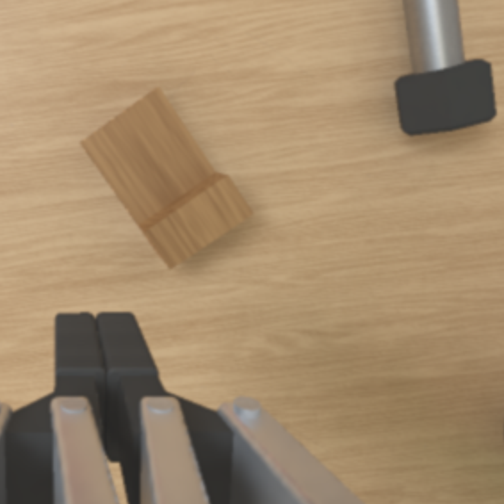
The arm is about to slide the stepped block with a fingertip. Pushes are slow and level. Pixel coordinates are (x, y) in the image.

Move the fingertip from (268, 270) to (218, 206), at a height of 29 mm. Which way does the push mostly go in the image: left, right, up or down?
up

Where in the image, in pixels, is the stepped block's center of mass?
(170, 189)

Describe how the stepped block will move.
It slides, and turns counterclockwise by about 15° (seen from above).
